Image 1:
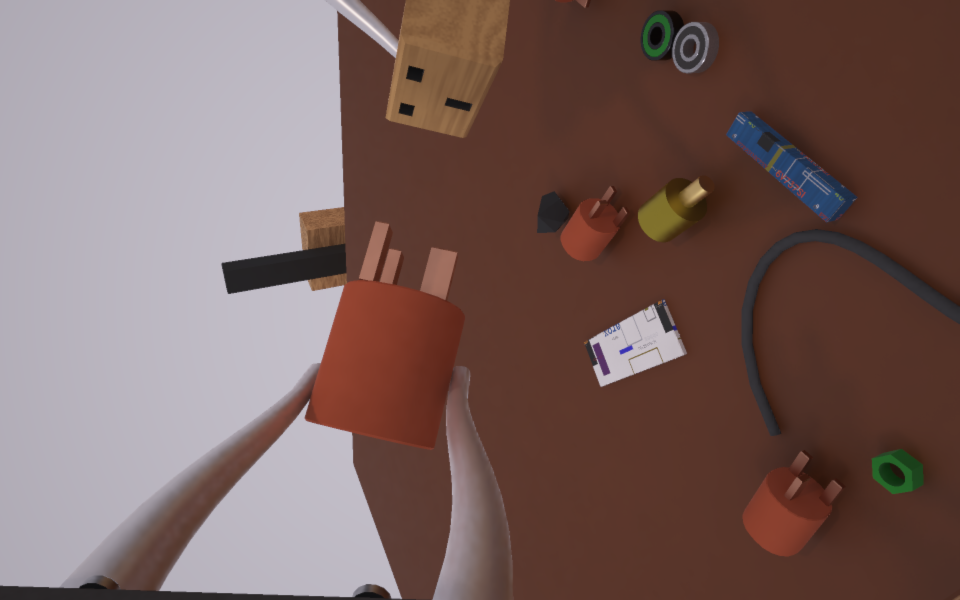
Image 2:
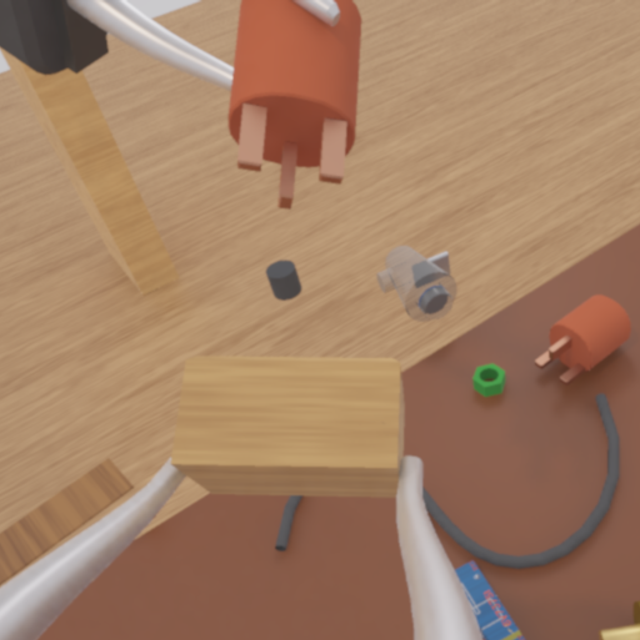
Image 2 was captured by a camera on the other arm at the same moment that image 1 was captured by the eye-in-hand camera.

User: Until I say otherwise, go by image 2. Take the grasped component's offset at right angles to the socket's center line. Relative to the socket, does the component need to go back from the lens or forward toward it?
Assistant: Forward toward the lens, 2.7 mm.
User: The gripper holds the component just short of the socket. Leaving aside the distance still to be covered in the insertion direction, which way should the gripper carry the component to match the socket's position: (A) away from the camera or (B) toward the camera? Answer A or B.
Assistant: B
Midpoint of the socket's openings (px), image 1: [437, 99]
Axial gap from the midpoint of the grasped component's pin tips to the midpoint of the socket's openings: 57.4 mm
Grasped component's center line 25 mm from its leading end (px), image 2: [293, 114]
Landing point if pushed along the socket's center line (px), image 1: [444, 81]
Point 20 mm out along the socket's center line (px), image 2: [316, 308]
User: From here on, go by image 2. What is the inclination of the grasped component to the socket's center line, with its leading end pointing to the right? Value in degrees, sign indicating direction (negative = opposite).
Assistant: 1
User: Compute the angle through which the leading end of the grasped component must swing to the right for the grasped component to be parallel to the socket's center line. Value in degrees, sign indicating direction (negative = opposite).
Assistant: -1
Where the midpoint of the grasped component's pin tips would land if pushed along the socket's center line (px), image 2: [268, 379]
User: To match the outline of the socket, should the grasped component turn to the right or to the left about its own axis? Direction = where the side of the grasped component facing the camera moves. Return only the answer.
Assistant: Left
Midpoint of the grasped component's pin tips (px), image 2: [287, 190]
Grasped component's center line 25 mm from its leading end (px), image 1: [400, 323]
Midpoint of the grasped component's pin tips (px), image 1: [421, 245]
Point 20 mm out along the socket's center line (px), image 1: [430, 151]
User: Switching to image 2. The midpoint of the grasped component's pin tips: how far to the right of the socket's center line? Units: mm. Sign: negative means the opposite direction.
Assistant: -10.8
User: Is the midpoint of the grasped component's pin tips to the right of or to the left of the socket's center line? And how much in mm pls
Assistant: 10.8 mm left
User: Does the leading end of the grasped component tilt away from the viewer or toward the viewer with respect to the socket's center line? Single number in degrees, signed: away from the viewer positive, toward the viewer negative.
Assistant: 7
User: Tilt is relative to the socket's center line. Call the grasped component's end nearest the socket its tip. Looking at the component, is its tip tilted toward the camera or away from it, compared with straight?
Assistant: away
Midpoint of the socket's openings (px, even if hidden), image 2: [311, 379]
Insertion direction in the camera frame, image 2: [-0.02, 0.93, -0.36]
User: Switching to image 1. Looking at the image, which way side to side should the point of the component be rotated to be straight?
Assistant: Left
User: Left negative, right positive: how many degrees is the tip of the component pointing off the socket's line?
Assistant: 7°
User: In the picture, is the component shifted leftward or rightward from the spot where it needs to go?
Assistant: It's shifted rightward.
